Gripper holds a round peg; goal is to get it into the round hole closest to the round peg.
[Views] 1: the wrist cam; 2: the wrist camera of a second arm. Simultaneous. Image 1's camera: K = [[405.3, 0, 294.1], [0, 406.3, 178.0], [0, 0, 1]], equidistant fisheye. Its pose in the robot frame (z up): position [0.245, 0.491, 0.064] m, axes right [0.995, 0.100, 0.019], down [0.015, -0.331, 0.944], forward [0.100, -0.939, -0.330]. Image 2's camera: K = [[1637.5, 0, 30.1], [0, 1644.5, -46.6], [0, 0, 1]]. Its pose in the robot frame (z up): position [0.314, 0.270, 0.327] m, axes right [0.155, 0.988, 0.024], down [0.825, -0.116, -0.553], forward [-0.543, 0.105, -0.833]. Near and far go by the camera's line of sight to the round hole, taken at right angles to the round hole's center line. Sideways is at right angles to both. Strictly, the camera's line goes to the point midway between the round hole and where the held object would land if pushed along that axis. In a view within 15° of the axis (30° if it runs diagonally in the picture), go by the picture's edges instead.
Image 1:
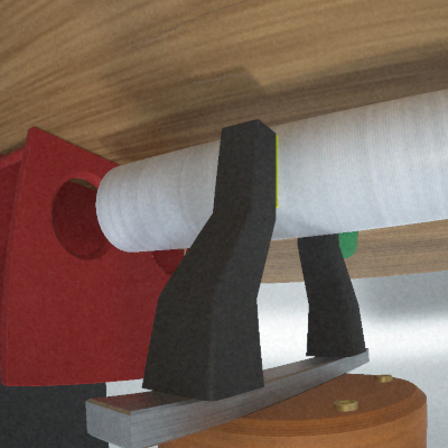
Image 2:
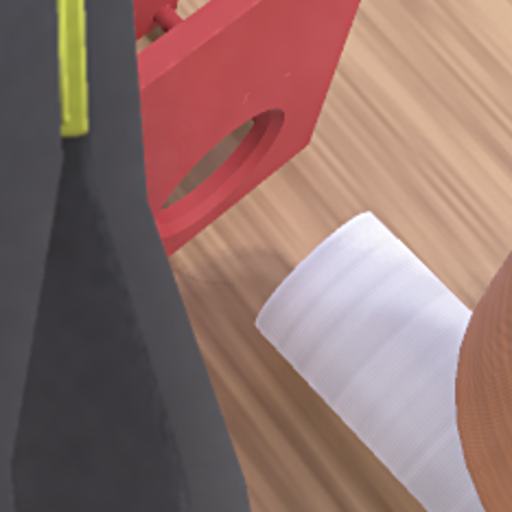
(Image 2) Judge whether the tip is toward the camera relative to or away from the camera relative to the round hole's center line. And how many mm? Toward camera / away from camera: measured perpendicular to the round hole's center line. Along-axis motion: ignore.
0.1 mm toward
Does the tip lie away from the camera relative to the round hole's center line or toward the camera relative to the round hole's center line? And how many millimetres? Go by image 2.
0.1 mm toward
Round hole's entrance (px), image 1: (87, 215)
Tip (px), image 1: (129, 208)
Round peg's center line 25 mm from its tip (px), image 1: (180, 199)
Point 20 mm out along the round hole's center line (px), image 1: (117, 210)
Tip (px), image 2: (314, 270)
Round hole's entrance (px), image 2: (219, 173)
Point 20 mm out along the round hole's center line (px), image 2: (289, 245)
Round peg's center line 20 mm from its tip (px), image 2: (388, 347)
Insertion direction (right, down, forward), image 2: [-0.64, -0.65, 0.41]
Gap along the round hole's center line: 26.8 mm
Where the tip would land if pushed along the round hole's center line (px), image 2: (220, 173)
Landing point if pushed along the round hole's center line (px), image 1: (86, 215)
